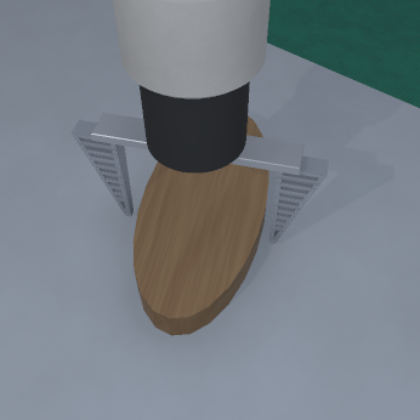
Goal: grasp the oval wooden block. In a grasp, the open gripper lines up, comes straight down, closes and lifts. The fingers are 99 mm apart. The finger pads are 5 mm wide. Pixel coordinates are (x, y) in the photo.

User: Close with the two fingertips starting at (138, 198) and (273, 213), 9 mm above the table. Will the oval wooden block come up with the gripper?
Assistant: Yes
